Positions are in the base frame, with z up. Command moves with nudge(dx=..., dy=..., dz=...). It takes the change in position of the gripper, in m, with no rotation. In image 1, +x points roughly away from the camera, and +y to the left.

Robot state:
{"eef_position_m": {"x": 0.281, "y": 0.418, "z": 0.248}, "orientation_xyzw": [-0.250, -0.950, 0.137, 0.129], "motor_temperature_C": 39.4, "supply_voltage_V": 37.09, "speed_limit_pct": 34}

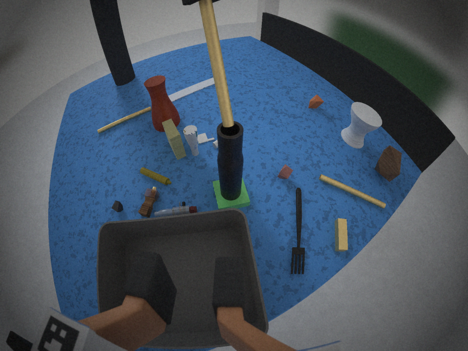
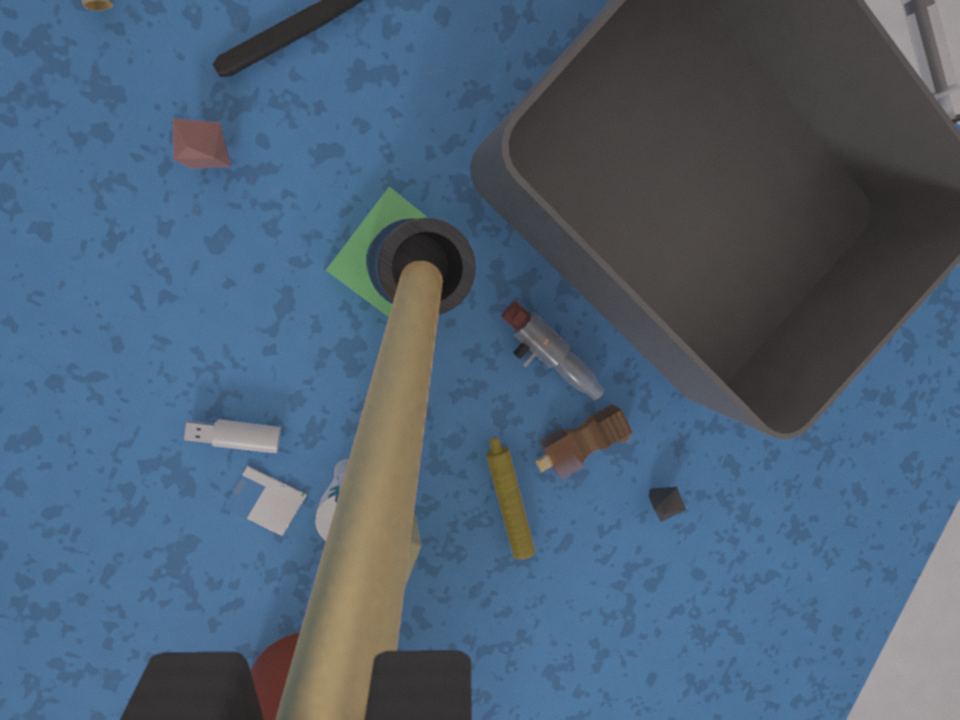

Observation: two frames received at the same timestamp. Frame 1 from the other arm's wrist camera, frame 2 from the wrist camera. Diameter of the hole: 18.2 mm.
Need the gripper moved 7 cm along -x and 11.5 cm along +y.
nudge(dx=-0.070, dy=0.115, dz=0.000)
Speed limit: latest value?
34%
